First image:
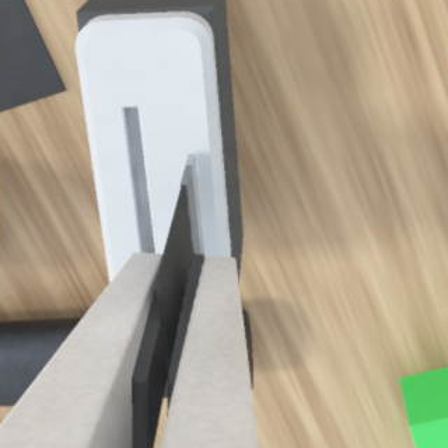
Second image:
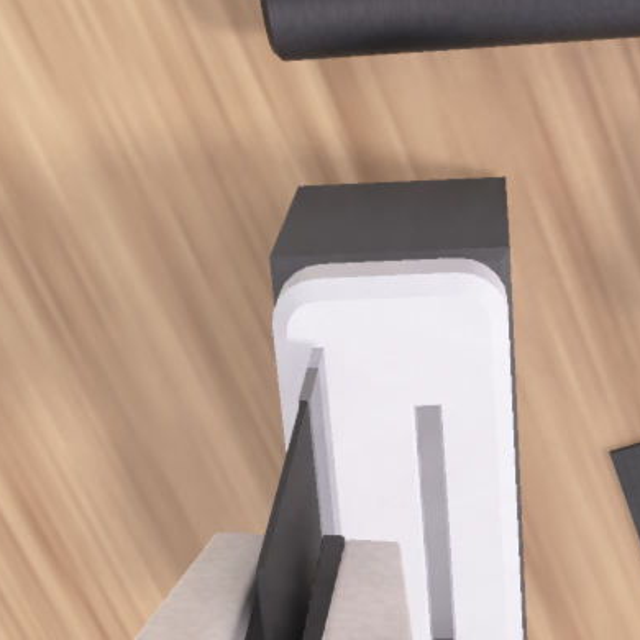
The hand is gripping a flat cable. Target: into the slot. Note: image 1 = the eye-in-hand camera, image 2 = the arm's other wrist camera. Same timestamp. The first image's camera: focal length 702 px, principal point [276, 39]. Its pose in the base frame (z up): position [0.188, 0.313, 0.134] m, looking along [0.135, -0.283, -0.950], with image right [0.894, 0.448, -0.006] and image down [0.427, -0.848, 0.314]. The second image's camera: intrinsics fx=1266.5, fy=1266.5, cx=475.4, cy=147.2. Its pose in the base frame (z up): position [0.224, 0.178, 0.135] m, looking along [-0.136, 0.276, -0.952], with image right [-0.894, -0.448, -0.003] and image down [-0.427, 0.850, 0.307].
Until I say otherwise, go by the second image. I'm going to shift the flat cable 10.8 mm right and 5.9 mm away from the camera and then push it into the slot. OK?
Yes. It's already straight, so go ahead.
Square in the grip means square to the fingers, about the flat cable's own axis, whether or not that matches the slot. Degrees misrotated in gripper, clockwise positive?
-6.5°
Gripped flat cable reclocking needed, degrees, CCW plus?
-6.5°
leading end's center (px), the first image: [198, 226]
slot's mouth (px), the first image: [140, 186]
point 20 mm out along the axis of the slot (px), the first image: [113, 257]
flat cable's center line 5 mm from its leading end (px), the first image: [195, 243]
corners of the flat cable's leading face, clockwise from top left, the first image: [188, 154], [194, 154], [208, 293], [202, 293]
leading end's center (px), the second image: [331, 480]
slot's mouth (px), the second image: [435, 540]
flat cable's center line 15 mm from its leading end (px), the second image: [312, 577]
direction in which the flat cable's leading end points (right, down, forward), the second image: [0.00, -0.30, 0.95]
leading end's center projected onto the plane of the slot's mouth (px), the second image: [332, 476]
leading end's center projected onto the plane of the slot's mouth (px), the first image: [199, 223]
